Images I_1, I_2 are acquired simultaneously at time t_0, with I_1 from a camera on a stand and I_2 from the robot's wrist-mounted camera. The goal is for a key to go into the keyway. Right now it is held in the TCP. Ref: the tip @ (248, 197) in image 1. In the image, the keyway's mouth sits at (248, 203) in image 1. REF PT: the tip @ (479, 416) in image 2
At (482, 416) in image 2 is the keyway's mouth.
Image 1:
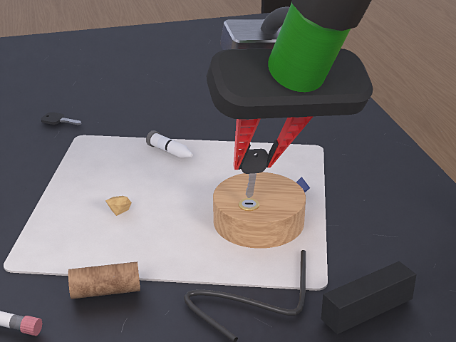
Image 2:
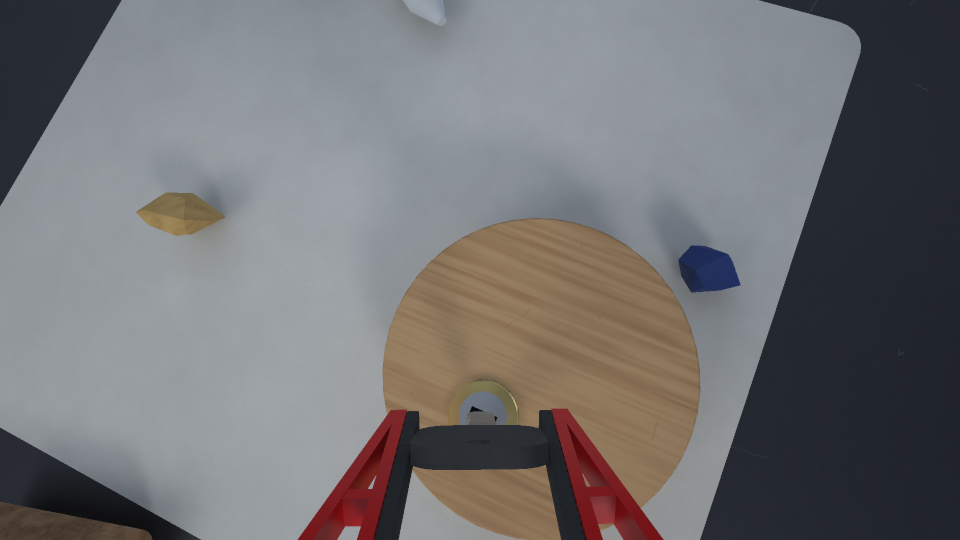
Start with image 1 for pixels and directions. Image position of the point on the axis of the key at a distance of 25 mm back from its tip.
(252, 174)
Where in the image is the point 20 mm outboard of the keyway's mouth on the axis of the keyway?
(249, 185)
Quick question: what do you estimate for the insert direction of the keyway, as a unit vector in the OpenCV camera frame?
[0.00, 0.86, 0.52]
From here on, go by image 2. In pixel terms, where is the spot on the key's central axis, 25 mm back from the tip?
(479, 432)
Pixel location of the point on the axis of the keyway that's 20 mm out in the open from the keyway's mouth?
(473, 424)
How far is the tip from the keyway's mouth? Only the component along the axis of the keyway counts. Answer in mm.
6.5 mm
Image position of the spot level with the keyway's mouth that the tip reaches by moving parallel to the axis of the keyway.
(481, 413)
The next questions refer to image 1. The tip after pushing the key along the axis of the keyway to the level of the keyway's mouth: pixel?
(248, 203)
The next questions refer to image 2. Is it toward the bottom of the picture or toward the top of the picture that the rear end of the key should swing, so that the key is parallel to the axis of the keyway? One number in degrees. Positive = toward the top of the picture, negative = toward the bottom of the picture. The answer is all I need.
2
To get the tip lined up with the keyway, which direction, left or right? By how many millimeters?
0.2 mm right
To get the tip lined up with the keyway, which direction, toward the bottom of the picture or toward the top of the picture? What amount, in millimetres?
0.7 mm down
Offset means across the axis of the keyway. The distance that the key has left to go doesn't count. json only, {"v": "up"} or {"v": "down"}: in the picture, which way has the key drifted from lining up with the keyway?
{"v": "up"}
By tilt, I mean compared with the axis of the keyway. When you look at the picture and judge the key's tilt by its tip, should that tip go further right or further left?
The tip should go further right.
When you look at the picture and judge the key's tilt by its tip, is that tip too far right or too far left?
The tip is too far left.
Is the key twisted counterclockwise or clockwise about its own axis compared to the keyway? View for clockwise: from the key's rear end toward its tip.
Counterclockwise
